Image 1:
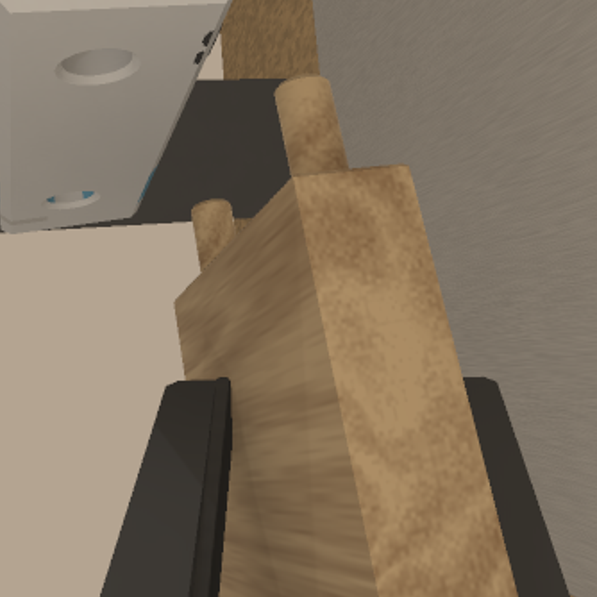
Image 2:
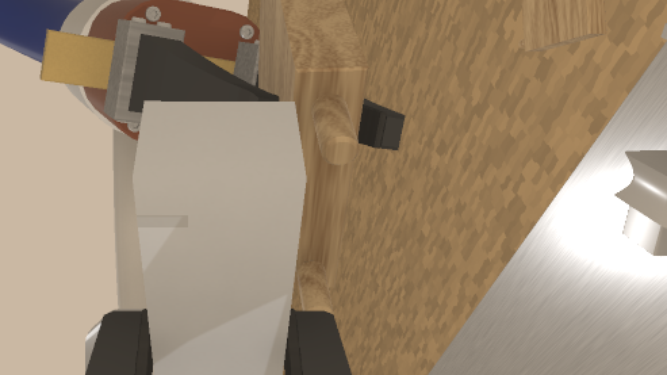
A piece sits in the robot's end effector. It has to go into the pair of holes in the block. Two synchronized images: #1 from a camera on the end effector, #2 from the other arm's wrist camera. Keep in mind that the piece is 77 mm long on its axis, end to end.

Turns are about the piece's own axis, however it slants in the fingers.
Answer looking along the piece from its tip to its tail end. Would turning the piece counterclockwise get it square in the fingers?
No
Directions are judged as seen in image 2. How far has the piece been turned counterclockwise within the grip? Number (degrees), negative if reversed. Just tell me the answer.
21
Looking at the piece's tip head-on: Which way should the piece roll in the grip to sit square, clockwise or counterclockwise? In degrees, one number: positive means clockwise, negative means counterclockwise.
21
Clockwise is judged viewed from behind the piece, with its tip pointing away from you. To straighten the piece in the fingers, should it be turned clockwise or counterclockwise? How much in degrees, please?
21° counterclockwise
